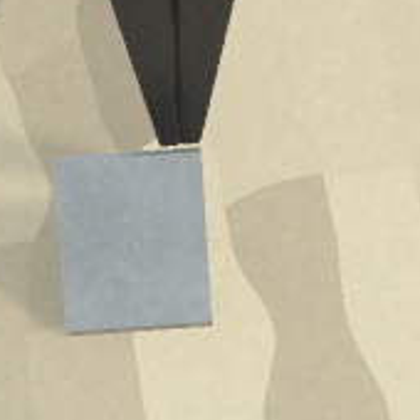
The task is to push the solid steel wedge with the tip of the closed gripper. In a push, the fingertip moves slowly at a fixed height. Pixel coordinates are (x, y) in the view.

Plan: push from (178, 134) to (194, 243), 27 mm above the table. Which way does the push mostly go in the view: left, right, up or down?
down

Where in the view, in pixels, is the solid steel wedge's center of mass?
(132, 238)

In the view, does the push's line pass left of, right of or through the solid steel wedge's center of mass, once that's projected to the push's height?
Right of it

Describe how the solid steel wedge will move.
It slides, and turns clockwise by about 50° (seen from above).
